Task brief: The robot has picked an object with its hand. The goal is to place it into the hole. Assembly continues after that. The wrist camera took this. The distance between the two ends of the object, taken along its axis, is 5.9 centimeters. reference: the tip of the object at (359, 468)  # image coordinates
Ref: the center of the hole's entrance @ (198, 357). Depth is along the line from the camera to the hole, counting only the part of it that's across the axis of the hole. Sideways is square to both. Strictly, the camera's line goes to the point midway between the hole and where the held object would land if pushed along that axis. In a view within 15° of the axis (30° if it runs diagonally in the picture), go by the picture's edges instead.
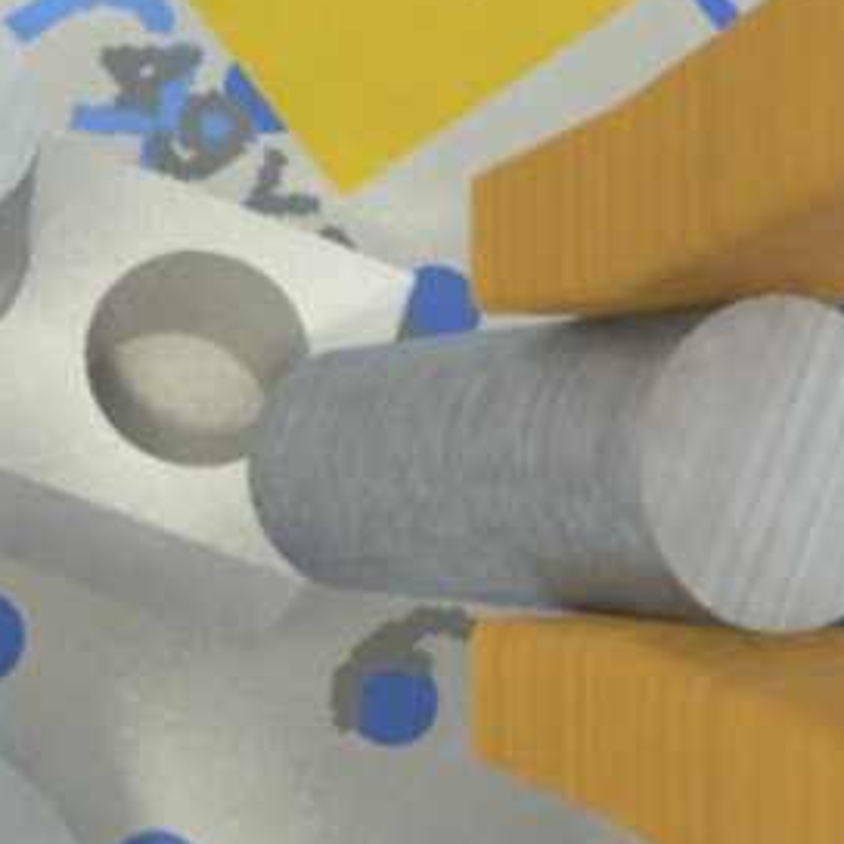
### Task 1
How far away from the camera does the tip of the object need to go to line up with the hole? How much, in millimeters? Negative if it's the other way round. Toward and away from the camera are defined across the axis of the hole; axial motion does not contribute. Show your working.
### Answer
Tip at (359, 468), hole at (198, 357)
Gap along the axis ≈ 16.3 mm
Pushed straight in, it lands at (327, 510)
Its miss has a component of 73.5 px toward the camera
Scale that way ≈ 10.62 px/mm
Offset = 73.5 / 10.62 = 6.9 mm
Final answer: 6.9
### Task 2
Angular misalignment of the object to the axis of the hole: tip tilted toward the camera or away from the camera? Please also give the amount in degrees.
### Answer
away, 4°
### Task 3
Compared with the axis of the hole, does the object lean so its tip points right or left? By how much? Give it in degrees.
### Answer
left, 20°
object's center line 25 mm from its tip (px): (506, 466)
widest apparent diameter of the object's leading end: 243 px
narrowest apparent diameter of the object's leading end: 219 px
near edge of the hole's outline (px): (144, 453)
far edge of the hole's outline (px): (250, 264)
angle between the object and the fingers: 0°
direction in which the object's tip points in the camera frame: [-0.44, 0.02, 0.90]
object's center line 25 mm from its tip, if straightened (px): (419, 387)
